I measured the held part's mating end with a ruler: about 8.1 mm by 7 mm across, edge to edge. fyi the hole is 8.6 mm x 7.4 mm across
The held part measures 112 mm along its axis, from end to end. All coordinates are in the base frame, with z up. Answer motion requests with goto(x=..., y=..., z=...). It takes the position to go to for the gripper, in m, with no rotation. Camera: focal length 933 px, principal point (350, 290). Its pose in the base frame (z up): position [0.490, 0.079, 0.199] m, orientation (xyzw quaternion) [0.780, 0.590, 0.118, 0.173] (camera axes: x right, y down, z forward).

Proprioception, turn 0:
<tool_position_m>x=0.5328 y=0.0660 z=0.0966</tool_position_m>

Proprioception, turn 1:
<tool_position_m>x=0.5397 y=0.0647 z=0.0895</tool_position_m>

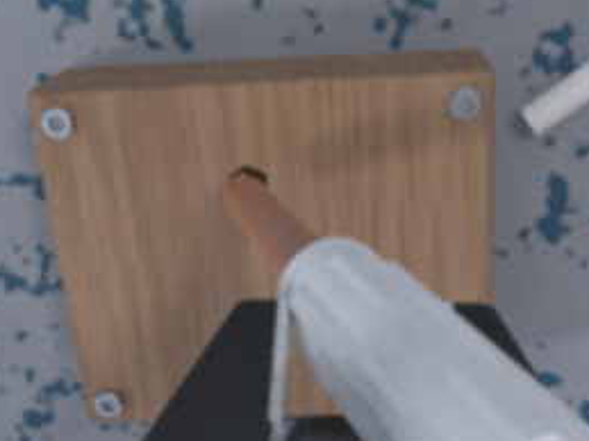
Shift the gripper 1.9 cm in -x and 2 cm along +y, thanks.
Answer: goto(x=0.5207, y=0.0847, z=0.0895)
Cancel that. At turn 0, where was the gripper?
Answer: x=0.5328 y=0.0660 z=0.0966
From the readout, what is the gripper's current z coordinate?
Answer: 0.0895
